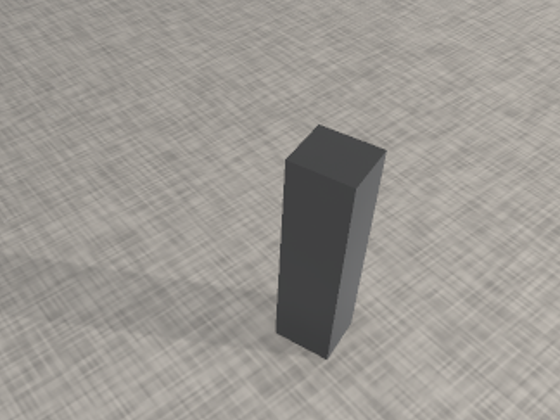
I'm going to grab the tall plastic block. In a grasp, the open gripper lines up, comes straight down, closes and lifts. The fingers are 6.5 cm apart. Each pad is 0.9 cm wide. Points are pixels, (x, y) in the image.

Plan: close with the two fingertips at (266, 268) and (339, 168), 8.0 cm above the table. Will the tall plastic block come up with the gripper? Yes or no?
Yes
